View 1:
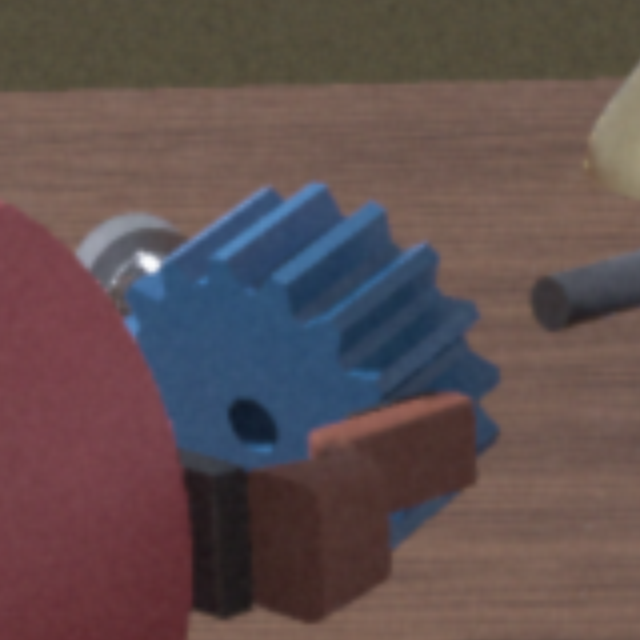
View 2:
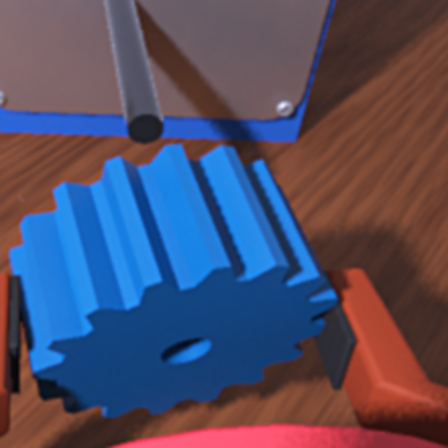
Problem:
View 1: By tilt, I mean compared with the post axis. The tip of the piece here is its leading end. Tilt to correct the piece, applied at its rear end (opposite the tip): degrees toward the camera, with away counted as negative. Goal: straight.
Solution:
-5°
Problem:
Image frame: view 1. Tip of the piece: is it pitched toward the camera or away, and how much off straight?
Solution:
Away, 5°
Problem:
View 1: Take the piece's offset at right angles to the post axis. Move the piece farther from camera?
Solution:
No
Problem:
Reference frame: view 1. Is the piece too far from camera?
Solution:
Yes
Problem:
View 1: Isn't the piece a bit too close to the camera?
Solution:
No
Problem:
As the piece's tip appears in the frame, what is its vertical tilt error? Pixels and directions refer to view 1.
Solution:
Tip tilted up
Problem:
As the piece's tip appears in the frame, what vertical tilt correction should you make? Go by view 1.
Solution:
Tip tilted down
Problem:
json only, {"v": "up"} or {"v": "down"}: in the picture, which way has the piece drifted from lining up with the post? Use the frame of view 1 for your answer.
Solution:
{"v": "up"}
